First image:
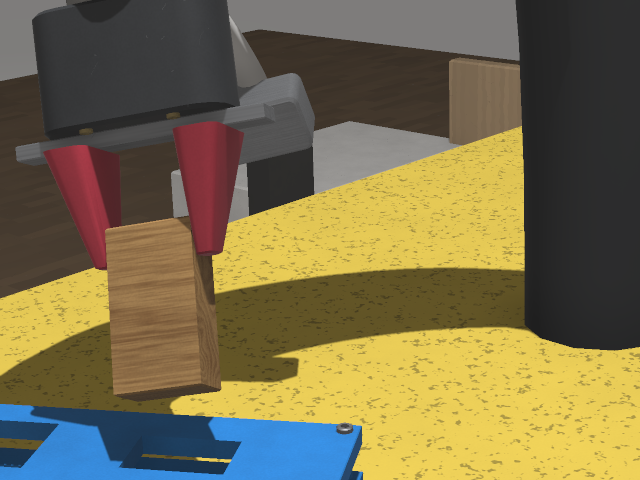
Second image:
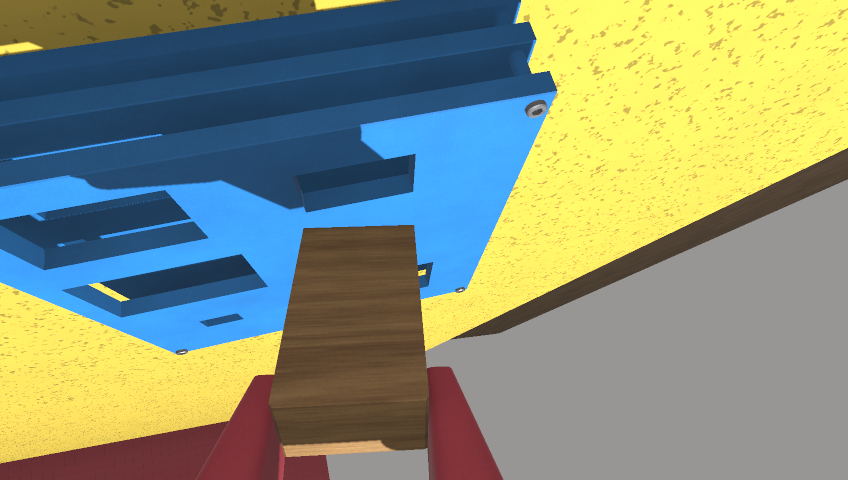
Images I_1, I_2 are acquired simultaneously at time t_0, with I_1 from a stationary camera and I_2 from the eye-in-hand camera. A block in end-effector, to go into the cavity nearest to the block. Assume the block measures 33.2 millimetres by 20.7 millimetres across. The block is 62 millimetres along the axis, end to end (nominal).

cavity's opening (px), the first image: (181, 454)
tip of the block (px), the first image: (168, 394)
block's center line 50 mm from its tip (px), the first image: (159, 258)
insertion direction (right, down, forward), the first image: [0.03, 0.95, 0.31]
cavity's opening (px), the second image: (357, 184)
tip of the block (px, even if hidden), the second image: (361, 251)
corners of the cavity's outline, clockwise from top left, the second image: (291, 176), (415, 153), (413, 191), (306, 212)
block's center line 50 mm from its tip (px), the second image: (355, 384)
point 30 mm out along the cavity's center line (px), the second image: (376, 268)
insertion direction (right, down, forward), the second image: [-0.24, -0.91, 0.35]
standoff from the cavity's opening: 23.6 mm
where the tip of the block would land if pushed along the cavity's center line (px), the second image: (347, 186)
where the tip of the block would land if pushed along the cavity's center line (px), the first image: (172, 453)
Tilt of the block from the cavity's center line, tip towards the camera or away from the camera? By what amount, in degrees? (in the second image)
away, 31°
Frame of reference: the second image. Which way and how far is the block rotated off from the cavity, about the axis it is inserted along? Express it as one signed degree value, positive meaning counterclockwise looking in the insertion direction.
-2°
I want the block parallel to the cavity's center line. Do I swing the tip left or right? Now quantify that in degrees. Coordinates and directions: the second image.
left, 9°
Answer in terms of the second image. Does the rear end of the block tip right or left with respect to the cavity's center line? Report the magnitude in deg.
left, 9°
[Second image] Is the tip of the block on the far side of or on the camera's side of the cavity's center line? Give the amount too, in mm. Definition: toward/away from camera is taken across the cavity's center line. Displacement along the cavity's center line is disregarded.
camera's side, 0.4 mm
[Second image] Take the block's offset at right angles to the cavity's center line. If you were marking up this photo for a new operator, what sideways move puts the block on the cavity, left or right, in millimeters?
Right, 3.4 mm
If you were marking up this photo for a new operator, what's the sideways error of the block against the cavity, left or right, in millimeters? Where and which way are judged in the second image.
Left, 3.4 mm
